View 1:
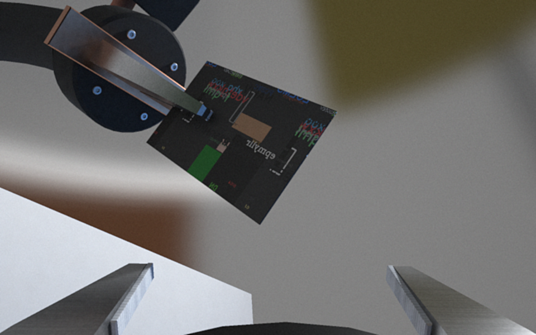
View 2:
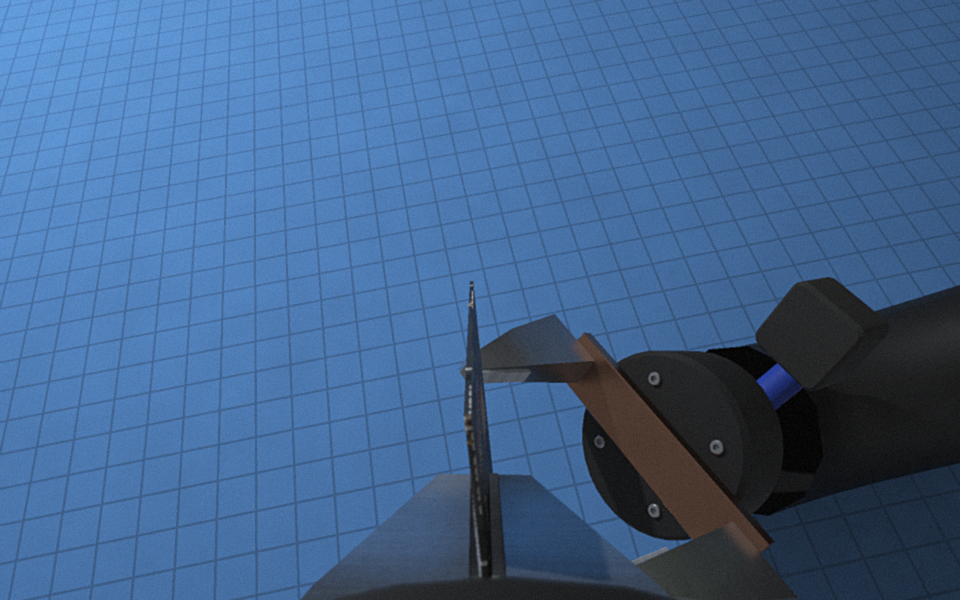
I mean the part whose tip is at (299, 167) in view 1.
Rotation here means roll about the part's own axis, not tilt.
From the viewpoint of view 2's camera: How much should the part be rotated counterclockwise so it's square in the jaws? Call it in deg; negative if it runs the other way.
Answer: -7

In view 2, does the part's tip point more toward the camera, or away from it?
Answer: away

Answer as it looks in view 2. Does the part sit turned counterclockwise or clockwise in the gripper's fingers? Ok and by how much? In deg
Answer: counterclockwise, 7°
